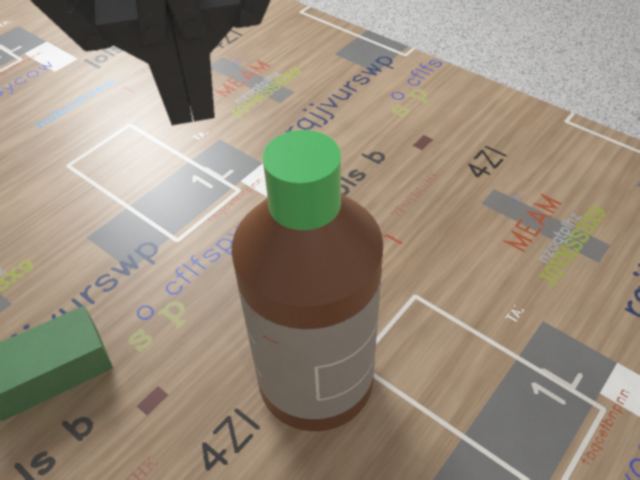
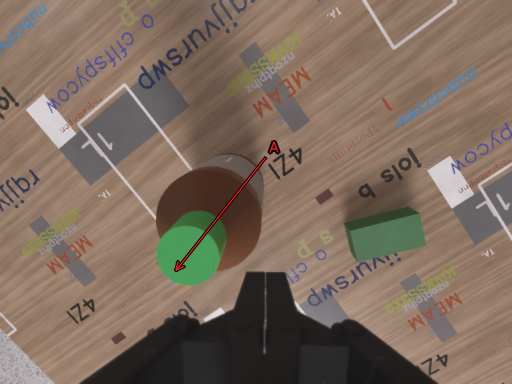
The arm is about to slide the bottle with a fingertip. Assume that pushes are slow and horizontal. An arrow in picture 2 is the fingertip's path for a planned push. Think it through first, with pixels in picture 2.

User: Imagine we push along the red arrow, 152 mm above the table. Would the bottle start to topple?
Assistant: Center of mass: (220, 203)
Path: (265, 157) to (176, 270)
The push is 152 mm up, and the edge of the base is 31 mm past the center of mass.
Tipping takes table friction over about 0.2, and most tables have more.
Answer: Yes
